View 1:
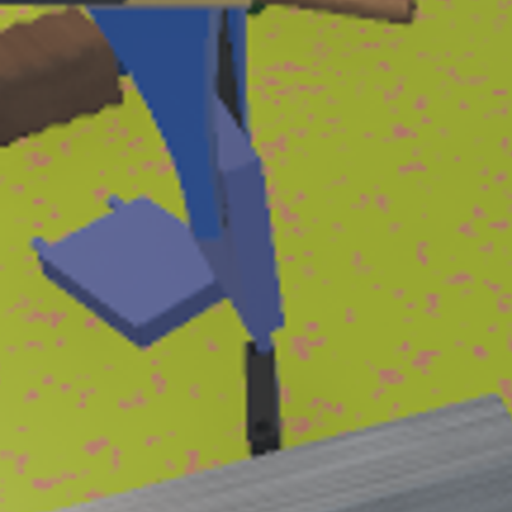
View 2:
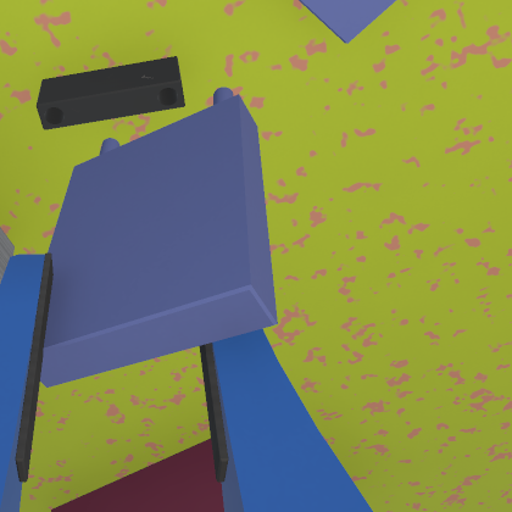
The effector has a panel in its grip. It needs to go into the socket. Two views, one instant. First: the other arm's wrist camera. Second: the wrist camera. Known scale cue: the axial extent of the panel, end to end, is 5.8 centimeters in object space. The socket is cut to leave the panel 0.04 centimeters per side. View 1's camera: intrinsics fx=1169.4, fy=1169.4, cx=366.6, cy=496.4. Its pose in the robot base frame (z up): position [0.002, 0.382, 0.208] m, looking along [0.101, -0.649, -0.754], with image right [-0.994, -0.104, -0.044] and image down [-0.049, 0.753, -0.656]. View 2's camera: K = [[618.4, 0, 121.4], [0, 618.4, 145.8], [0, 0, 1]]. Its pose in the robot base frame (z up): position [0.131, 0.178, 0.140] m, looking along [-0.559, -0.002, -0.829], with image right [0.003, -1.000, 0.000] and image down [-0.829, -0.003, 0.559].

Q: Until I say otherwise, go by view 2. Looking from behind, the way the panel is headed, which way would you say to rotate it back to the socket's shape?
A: Clockwise.
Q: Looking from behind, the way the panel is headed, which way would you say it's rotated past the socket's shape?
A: Counterclockwise.
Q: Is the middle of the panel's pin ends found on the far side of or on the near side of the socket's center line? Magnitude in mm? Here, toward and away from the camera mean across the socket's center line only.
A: 4 mm to the near side
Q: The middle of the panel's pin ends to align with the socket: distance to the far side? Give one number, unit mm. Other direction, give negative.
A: 4
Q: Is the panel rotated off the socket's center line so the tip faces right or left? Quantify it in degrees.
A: 7 degrees right
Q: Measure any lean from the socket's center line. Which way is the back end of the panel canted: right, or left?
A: It's canted left.
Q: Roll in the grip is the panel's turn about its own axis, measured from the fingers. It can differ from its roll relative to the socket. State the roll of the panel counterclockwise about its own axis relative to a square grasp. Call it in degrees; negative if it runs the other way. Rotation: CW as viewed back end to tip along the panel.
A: 32
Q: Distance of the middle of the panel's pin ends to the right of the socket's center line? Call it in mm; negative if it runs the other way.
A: 12
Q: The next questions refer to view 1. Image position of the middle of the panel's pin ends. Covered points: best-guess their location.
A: (242, 309)
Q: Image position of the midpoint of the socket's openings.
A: (260, 387)
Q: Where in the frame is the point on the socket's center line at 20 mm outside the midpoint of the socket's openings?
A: (250, 323)
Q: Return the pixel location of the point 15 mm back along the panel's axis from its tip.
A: (234, 264)
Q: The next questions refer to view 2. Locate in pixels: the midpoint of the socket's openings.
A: (110, 106)
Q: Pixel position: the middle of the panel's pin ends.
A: (165, 120)
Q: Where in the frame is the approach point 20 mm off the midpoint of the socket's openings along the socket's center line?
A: (109, 154)
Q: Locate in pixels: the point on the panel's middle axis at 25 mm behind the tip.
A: (156, 194)
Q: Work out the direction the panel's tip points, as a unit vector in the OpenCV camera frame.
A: [0.12, -0.57, 0.81]
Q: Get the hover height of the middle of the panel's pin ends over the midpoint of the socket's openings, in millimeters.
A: 14
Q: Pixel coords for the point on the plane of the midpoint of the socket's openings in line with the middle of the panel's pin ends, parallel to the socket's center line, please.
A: (161, 88)
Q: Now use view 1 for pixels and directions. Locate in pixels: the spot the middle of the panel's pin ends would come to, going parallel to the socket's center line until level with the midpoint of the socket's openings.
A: (249, 353)
